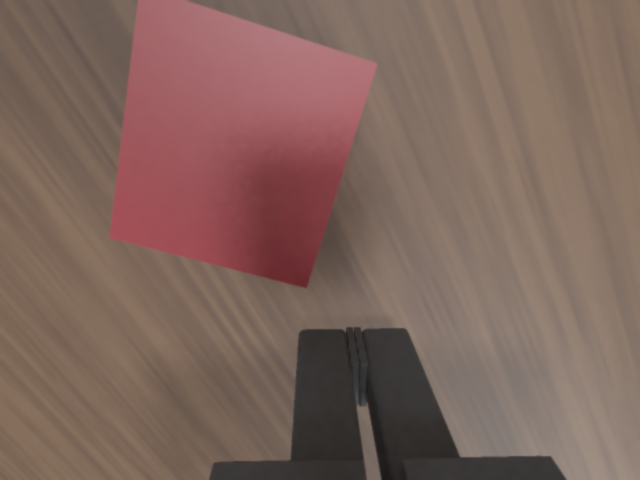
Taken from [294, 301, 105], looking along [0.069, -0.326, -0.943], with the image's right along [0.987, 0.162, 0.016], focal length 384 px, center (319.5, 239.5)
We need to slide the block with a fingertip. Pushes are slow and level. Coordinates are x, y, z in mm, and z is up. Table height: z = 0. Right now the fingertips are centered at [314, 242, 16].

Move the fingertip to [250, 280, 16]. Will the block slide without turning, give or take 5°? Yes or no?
No

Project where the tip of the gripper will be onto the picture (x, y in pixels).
[109, 171]

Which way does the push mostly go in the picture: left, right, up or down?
left

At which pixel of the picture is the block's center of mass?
[248, 147]
